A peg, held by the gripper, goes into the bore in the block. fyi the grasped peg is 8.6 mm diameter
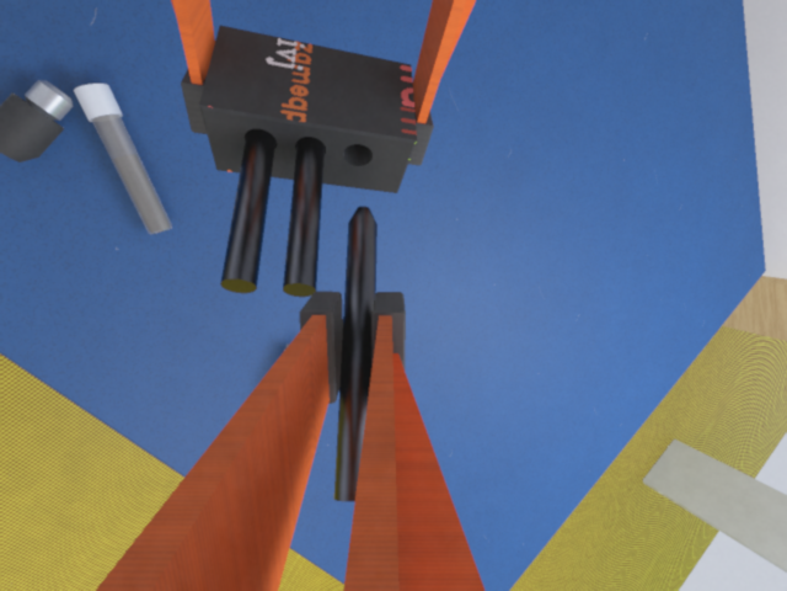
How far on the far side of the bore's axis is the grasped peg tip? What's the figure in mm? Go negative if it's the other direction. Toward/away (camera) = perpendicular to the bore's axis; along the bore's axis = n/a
0
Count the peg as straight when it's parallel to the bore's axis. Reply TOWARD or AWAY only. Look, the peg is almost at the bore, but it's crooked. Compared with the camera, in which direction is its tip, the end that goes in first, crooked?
TOWARD
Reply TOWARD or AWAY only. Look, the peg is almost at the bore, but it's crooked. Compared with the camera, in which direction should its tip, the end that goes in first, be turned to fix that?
AWAY
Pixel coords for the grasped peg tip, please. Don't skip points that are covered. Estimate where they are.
[363, 209]
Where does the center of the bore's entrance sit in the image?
[358, 155]
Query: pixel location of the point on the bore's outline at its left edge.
[343, 154]
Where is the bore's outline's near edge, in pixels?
[358, 144]
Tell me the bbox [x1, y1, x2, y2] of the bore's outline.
[343, 144, 372, 166]
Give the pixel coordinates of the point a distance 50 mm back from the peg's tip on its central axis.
[357, 380]
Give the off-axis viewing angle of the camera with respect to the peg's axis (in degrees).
57.7 degrees
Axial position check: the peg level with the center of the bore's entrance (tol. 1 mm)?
no
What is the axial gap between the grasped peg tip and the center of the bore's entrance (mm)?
21 mm
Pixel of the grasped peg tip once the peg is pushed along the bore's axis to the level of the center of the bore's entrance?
[363, 154]
